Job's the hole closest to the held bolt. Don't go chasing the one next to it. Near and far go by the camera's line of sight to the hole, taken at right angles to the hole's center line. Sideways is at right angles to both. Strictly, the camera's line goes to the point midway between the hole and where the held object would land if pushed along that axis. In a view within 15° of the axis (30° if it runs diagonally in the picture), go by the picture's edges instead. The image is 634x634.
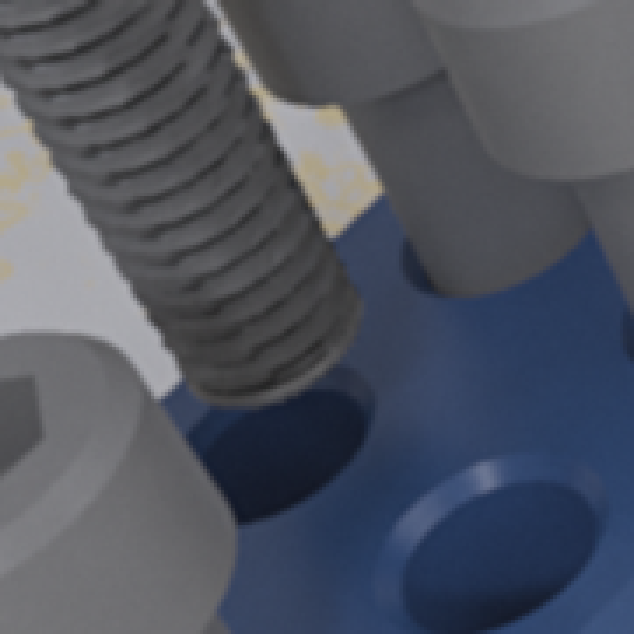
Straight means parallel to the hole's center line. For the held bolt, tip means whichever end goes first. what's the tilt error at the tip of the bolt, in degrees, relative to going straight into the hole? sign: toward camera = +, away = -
-3°

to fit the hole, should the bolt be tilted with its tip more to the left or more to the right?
right

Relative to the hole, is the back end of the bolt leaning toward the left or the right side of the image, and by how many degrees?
Toward the right side, 2 degrees

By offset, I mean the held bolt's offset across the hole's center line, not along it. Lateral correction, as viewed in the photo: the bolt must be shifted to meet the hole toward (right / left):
Left

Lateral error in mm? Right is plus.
5.8 mm
